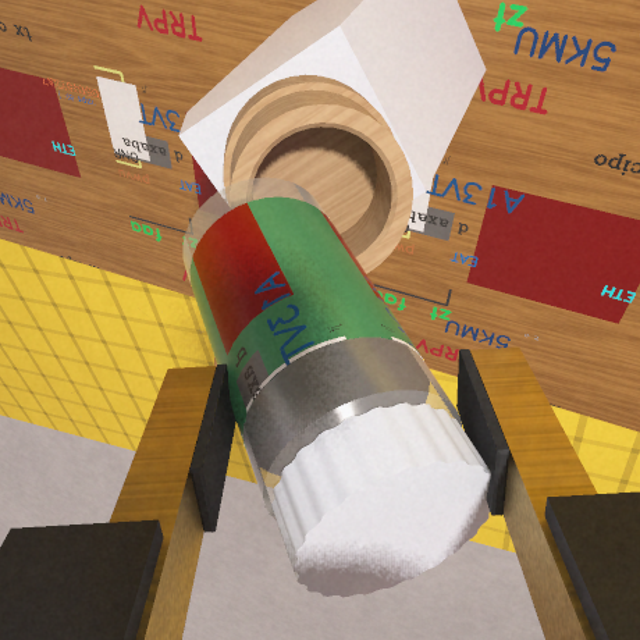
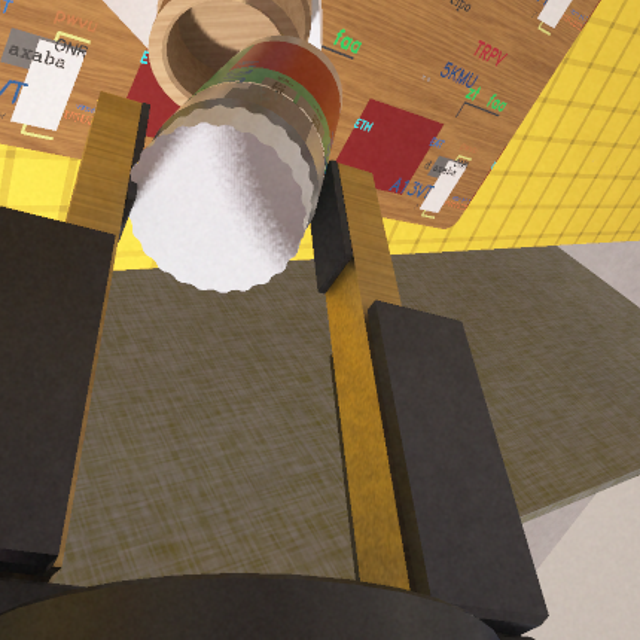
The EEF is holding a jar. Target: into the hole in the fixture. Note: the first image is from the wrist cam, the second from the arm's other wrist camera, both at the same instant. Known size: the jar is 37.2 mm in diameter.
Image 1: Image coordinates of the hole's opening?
(322, 202)

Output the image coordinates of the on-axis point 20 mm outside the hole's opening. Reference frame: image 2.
(217, 90)

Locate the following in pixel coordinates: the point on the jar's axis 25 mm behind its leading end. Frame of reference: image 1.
(284, 301)

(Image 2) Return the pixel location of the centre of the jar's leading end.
(282, 95)

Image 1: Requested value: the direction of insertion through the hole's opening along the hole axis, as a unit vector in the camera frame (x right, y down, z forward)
[-0.13, -0.51, 0.85]

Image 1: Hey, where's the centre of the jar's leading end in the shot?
(255, 242)

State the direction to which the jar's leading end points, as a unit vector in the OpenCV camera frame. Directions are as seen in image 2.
[0.19, -0.38, 0.91]

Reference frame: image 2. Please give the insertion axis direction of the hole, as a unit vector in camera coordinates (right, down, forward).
[0.09, -0.64, 0.76]

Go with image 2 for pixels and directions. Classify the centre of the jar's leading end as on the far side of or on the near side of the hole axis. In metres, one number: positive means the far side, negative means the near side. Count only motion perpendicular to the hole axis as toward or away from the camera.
+0.0008

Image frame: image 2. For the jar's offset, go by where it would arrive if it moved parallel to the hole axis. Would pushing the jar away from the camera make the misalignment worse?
Yes

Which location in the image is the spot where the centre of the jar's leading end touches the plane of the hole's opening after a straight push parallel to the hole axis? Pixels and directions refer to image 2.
(284, 70)

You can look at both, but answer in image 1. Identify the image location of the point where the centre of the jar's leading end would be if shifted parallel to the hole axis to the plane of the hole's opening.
(254, 222)

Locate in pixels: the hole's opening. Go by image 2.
(225, 58)

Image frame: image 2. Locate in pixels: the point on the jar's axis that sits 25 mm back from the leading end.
(268, 118)

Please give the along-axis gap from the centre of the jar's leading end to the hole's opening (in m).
0.0153

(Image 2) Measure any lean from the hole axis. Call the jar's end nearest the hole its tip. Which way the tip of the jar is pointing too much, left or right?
It points too much to the right.

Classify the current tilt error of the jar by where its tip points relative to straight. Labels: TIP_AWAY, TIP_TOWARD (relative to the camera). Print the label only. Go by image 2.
TIP_AWAY

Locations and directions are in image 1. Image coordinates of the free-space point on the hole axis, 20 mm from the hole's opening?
(332, 226)

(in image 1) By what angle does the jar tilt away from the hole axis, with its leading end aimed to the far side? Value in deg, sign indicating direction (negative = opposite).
-15
